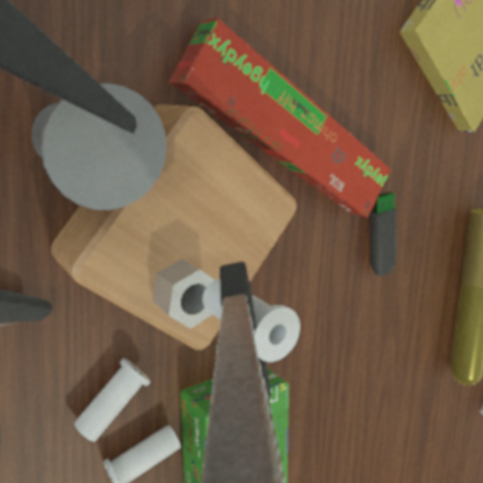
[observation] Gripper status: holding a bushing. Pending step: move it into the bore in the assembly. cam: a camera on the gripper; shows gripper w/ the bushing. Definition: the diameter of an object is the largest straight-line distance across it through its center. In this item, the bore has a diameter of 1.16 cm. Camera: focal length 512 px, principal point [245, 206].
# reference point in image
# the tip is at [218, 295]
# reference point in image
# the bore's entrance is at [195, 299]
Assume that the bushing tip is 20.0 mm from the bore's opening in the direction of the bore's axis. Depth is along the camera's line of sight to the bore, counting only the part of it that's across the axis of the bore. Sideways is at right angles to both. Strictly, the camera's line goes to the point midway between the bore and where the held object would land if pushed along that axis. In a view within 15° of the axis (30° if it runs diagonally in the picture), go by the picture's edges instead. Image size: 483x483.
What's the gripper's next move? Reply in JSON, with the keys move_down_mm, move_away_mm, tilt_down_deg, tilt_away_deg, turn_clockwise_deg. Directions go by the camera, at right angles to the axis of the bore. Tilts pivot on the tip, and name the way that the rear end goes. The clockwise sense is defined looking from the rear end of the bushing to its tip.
{"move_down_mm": 5.2, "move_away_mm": 7.8, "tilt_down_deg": 0, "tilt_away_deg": 0, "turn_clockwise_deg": 0}

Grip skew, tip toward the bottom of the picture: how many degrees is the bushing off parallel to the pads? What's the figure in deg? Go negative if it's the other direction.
0.0

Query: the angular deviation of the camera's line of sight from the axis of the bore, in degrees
35.7 degrees

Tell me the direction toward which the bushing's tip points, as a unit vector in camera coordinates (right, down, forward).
[-0.55, -0.20, 0.81]

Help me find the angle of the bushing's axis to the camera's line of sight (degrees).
37.6 degrees

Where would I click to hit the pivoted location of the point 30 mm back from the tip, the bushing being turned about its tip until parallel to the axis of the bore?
[276, 334]

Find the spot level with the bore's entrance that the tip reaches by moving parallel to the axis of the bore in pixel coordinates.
[188, 275]

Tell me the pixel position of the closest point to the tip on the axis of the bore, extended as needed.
[225, 320]
